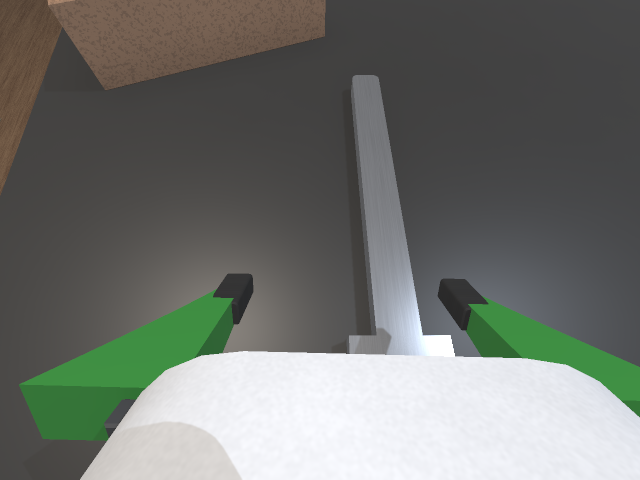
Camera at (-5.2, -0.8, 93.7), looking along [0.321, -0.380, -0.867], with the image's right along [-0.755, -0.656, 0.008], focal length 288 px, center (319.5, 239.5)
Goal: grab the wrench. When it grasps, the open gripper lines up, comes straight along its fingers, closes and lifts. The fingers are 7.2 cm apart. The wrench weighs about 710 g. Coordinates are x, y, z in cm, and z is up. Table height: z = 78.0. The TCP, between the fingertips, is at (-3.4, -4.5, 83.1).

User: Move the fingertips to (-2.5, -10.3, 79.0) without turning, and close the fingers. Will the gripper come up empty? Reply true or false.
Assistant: false
